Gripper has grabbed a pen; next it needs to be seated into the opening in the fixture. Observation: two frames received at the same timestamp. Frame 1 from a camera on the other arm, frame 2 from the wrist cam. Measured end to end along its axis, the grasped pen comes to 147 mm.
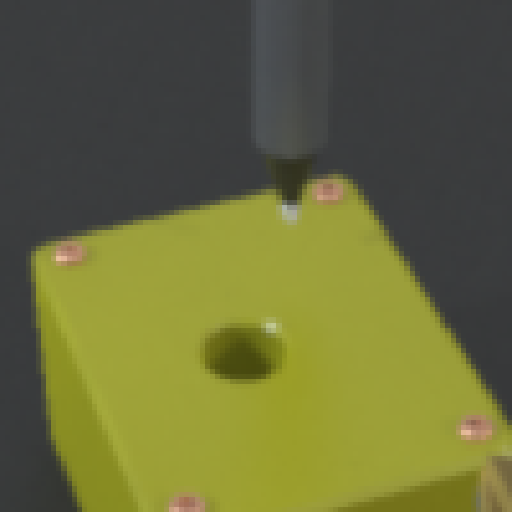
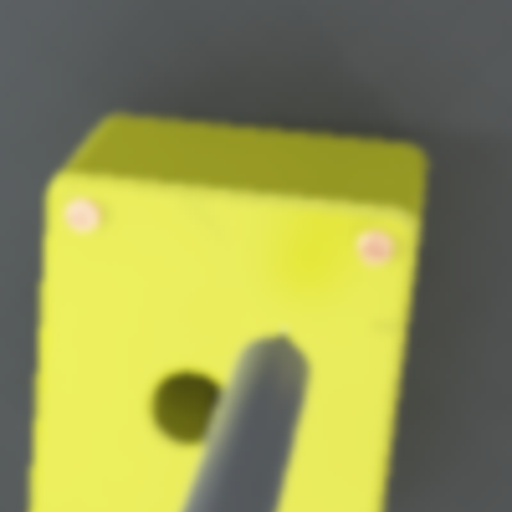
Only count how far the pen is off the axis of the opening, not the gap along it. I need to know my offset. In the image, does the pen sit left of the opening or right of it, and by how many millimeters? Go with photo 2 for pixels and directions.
Right of it, 9.3 mm

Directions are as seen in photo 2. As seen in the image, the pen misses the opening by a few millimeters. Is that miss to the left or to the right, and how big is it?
To the right, 9.3 mm

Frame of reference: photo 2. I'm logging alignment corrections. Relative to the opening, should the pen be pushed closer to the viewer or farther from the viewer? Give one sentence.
It should be pushed farther from the viewer.

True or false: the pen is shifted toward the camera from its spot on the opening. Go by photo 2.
True

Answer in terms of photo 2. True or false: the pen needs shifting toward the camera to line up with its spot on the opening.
False
